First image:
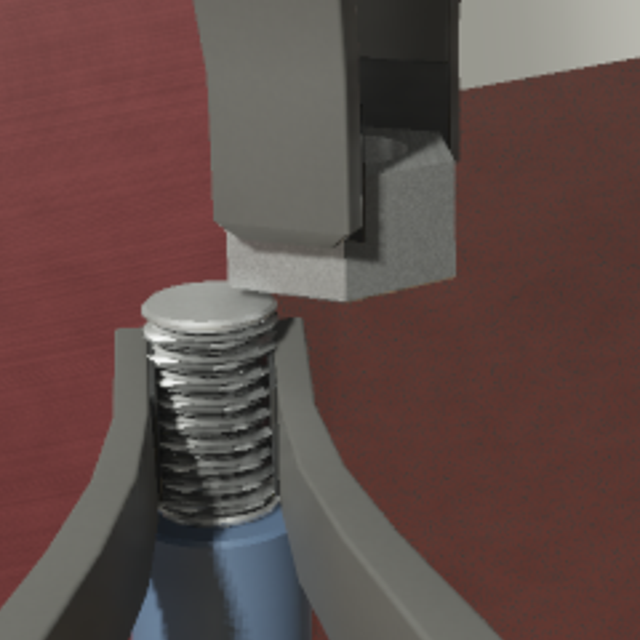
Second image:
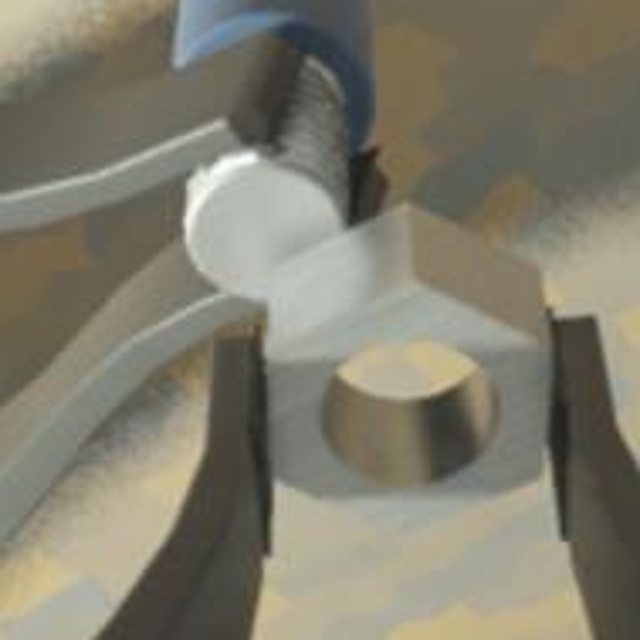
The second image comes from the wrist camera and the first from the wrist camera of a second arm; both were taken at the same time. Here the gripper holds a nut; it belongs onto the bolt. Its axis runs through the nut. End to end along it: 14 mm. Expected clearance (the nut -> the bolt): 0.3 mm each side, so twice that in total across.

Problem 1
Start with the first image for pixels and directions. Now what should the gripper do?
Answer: Shift the nut 15.2 mm left and 6.6 mm towards the camera. Then slide it straight on.
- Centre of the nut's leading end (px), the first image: [339, 264]
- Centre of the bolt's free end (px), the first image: [209, 301]
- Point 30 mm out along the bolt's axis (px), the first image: [195, 38]
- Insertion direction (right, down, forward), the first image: [0.07, 0.97, 0.25]
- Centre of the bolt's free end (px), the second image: [266, 236]
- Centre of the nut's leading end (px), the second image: [404, 330]
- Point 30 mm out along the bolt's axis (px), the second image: [256, 432]
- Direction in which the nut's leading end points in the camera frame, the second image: [0.07, -0.52, 0.85]
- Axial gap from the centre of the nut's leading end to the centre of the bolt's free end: 1.8 mm
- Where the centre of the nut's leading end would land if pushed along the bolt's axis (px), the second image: [404, 320]
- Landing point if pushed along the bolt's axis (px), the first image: [339, 278]

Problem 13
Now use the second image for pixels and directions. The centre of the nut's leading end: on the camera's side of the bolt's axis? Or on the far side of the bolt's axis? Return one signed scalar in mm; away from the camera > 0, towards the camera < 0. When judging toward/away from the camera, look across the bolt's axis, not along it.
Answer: 9.9

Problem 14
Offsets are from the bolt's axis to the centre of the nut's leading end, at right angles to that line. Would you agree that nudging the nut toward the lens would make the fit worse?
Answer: No
